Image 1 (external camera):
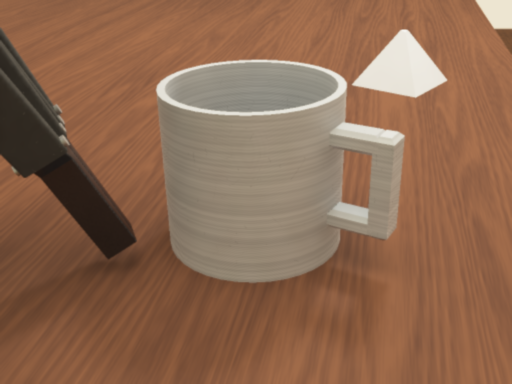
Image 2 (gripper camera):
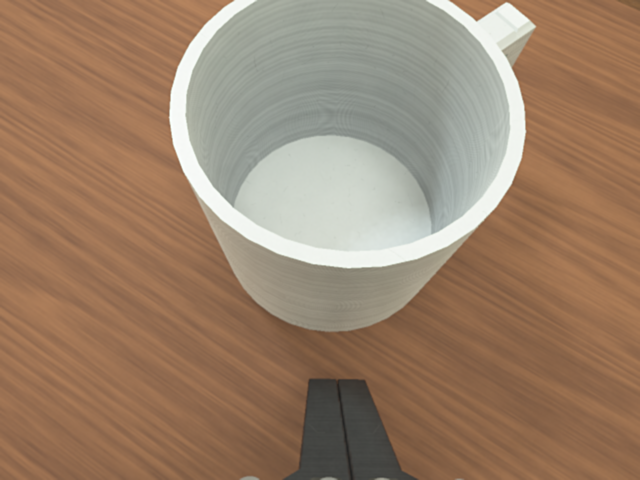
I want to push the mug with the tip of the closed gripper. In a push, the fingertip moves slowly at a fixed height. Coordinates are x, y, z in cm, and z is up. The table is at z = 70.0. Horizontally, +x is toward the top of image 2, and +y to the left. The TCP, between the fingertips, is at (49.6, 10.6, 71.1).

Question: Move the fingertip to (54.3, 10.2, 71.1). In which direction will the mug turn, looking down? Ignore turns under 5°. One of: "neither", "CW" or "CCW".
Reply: neither
